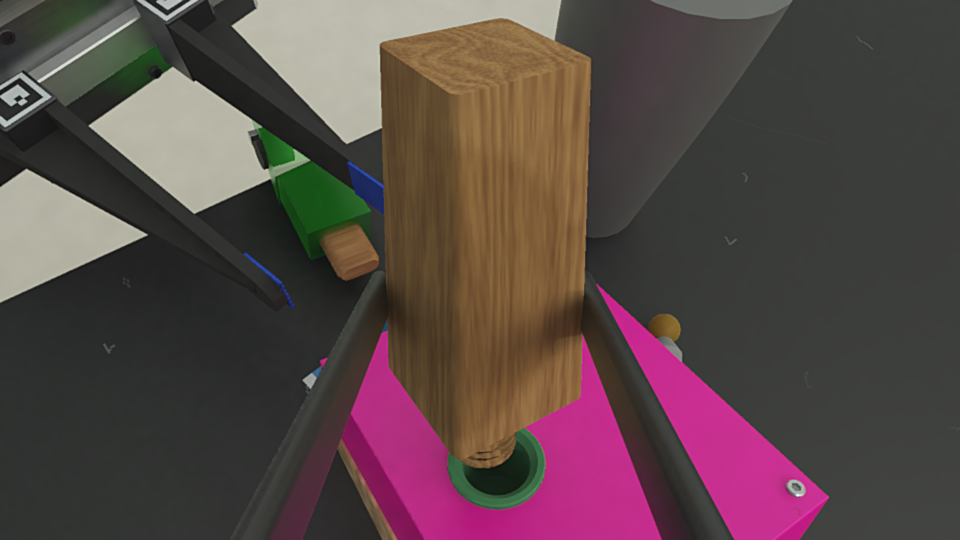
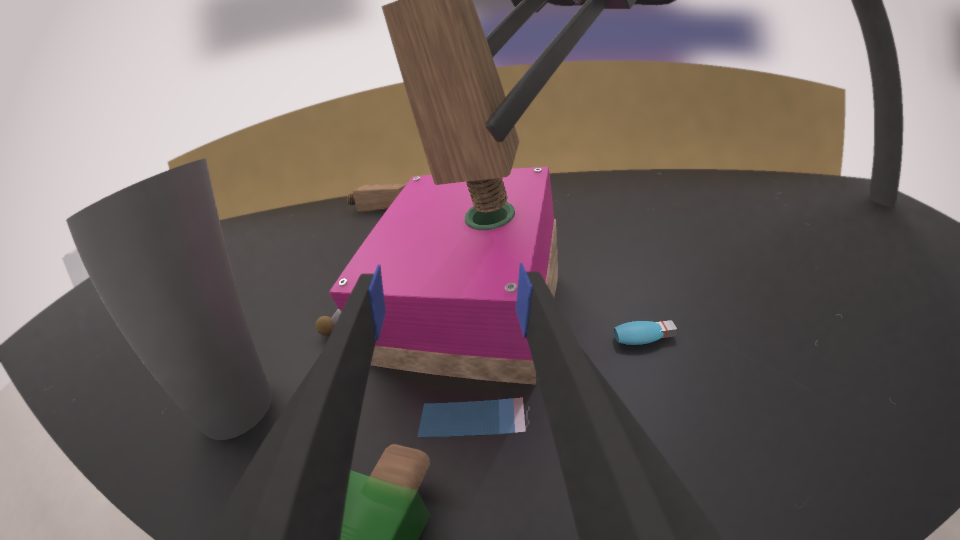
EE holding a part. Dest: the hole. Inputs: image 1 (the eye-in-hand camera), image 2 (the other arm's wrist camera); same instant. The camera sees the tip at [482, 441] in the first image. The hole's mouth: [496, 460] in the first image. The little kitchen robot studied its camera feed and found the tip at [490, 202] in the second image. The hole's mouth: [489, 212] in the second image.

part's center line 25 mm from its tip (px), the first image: [482, 367]
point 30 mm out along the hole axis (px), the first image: [498, 383]
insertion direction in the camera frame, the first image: [0.00, 0.74, 0.68]
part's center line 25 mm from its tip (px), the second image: [476, 153]
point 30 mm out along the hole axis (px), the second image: [476, 154]
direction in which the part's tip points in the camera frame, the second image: [0.25, 0.69, 0.68]
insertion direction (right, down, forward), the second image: [0.19, 0.74, 0.64]
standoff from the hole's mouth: 7.0 mm
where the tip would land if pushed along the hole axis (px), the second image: [493, 215]
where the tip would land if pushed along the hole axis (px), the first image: [482, 457]
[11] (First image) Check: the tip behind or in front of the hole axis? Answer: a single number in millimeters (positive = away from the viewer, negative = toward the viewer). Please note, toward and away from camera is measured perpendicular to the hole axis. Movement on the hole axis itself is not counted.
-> 0.5
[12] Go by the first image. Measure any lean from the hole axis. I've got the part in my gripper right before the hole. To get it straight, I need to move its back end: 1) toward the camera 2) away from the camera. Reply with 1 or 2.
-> 1
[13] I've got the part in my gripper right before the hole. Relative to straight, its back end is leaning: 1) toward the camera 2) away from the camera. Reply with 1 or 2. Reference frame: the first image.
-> 2
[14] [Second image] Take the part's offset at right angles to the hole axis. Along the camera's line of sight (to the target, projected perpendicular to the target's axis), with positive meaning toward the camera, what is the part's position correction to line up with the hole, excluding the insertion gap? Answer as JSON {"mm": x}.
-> {"mm": -3.0}
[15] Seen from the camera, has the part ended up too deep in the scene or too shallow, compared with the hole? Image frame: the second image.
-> Too shallow
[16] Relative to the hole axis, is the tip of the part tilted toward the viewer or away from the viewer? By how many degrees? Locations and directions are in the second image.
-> 3 degrees away
